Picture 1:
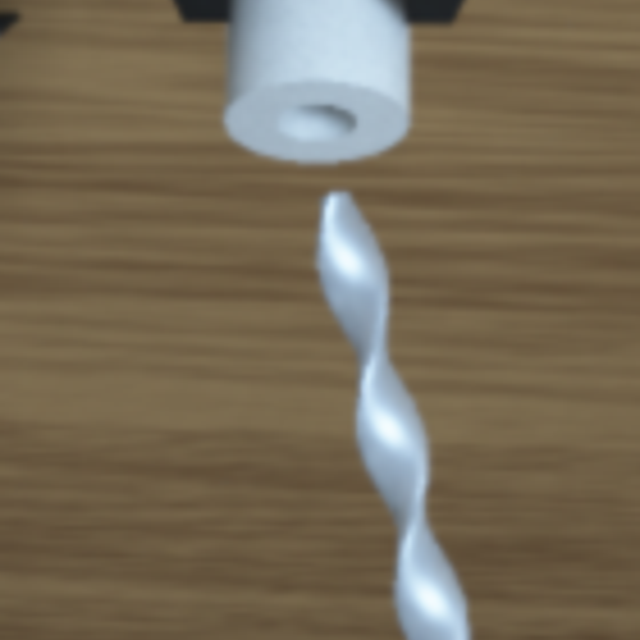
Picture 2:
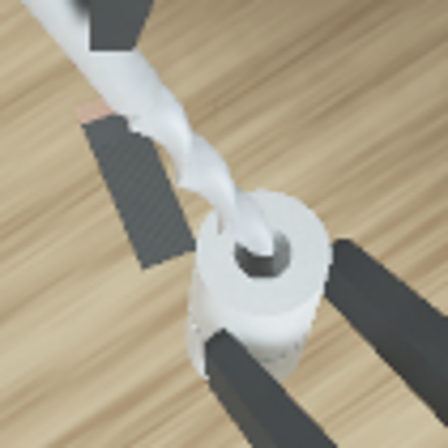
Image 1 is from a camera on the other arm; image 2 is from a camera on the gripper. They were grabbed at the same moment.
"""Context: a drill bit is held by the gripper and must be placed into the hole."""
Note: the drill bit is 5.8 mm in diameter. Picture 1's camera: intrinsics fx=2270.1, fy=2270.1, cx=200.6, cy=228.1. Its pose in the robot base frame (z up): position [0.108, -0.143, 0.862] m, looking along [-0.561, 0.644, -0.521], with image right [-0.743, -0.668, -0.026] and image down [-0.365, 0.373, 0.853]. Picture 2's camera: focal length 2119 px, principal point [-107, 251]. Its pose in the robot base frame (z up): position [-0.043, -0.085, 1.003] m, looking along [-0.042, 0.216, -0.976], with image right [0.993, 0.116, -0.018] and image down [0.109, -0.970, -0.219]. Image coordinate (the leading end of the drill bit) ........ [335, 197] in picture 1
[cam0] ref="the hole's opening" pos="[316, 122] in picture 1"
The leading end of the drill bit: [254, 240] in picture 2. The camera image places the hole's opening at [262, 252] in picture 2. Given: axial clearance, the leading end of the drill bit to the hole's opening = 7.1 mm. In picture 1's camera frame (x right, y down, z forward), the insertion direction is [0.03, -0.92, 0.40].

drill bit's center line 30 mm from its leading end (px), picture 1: [414, 537]
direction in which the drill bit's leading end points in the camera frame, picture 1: [-0.22, -0.97, 0.12]
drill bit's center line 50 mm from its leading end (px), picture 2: [100, 48]
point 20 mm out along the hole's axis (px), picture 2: [275, 194]
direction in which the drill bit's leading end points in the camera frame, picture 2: [0.45, 0.38, 0.81]
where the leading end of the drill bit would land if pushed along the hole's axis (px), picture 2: [251, 260]
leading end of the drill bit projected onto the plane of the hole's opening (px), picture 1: [336, 123]

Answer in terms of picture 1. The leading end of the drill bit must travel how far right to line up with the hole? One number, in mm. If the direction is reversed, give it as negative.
-2

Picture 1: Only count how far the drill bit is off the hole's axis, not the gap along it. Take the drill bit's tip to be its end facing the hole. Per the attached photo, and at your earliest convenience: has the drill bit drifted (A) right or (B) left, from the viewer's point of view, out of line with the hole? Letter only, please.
A

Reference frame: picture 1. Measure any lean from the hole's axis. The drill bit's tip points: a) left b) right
a

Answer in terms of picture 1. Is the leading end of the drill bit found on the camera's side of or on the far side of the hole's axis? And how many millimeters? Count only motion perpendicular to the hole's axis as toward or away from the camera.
0 mm

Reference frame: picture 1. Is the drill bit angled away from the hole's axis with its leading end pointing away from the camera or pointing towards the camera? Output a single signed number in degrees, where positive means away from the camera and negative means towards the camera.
-17.5

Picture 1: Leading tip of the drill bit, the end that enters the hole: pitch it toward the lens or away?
Away
